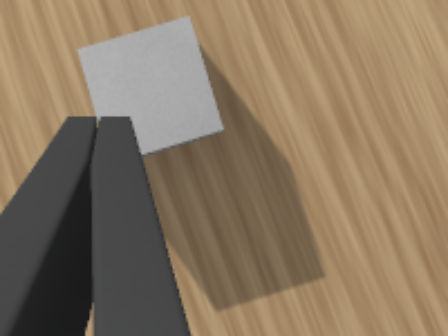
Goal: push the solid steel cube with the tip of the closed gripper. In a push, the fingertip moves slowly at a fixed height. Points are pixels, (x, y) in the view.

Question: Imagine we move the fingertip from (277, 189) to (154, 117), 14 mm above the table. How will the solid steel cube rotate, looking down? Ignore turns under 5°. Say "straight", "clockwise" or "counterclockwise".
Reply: straight
